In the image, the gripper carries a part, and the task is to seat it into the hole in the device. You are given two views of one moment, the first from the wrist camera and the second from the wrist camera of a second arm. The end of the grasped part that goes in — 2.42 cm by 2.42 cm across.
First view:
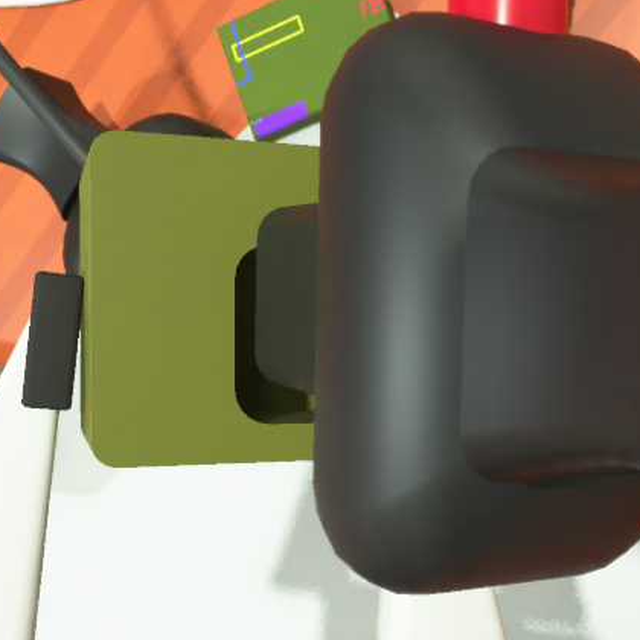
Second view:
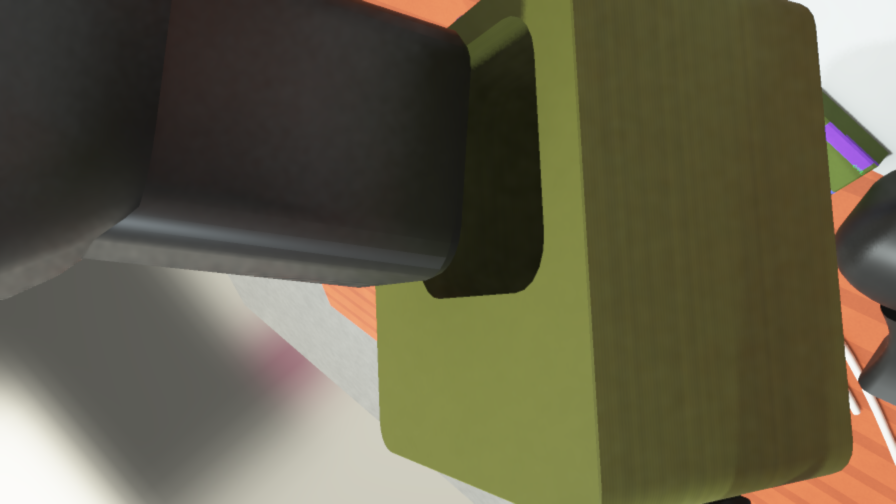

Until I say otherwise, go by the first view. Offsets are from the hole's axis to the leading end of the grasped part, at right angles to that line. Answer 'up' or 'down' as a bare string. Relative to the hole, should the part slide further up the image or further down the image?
down

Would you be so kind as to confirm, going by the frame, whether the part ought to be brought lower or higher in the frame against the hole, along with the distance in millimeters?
Lower, 5 mm

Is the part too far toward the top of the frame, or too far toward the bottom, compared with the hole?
Too far toward the top

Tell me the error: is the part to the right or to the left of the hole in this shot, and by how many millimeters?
To the right, 1 millimeter

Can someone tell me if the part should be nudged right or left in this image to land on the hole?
It should be nudged left.

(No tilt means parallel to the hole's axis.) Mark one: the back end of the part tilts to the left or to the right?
right

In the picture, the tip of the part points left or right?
left

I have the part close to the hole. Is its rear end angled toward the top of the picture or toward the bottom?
Bottom
